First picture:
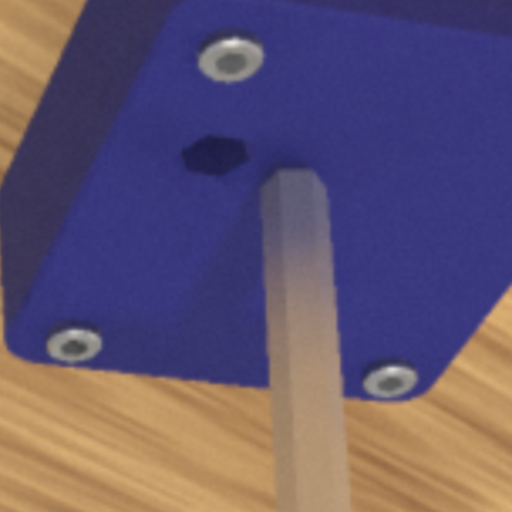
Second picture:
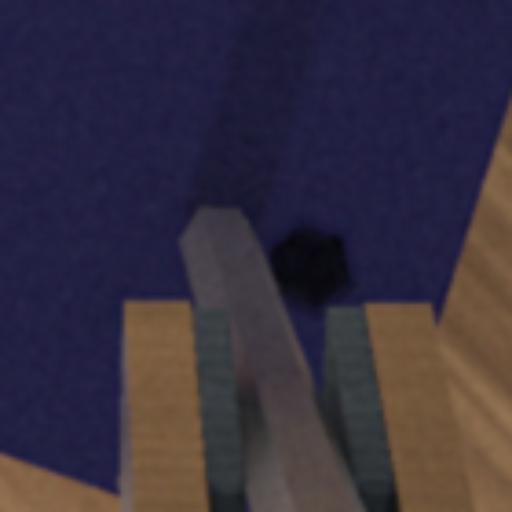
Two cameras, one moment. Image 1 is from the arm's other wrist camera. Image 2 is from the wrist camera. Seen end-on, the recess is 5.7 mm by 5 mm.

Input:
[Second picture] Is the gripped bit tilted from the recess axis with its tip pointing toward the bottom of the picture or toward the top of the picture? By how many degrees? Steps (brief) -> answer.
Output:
Tip at x=218, y=240
50 mm back along its center line: x=285, y=442
If it were straight, that would be at x=200, y=334
The difference has a component of 108.2 px toward the bottom of the picture
At about 20.4 px/mm, that's 108.2 / 20.4 = 5.3 mm
Its back end leans asin(5.3 / 50) = 6° that way, so its tip points toward the top of the picture
So: 6° up
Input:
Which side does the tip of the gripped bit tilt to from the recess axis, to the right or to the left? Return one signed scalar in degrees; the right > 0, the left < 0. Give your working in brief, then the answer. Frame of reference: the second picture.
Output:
Tip at x=218, y=240
50 mm back along its center line: x=285, y=442
If it were straight, that would be at x=200, y=334
The difference has a component of 83.7 px to the right
At about 20.2 px/mm, that's 83.7 / 20.2 = 4.1 mm
Its back end leans asin(4.1 / 50) = 5° that way, so its tip points to the left
So: -5
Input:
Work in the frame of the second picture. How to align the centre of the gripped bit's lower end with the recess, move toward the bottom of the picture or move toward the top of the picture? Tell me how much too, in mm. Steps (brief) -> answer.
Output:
Tip at x=218, y=240, recess at x=309, y=266
Gap along the axis ≈ 1.6 mm
Pushed straight in, it lands at x=219, y=238
Its miss has a component of 26.8 px toward the top of the picture
Scale that way ≈ 15.14 px/mm
Offset = 26.8 / 15.14 = 1.8 mm
So: 1.8 mm down
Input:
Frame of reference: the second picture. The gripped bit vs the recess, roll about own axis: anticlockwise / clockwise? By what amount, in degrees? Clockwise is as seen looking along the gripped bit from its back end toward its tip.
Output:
18° anticlockwise
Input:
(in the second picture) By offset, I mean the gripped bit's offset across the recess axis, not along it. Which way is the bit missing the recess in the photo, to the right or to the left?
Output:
It's missing it to the left.
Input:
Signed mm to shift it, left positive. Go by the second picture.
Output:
-6.0 mm
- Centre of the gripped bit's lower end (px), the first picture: x=293, y=186
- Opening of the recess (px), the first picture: x=215, y=161
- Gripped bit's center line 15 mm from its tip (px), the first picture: x=302, y=334
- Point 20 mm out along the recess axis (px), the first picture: x=244, y=378
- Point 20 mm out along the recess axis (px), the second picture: x=314, y=299
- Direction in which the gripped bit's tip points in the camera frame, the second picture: [0.02, -0.03, 1.00]
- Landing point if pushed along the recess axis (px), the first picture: x=290, y=170
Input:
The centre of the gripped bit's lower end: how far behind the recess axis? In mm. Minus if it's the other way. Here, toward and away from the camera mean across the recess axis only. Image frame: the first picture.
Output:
2.5
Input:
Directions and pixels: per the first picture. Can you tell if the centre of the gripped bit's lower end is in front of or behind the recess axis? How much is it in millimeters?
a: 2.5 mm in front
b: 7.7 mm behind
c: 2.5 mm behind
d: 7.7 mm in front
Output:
c
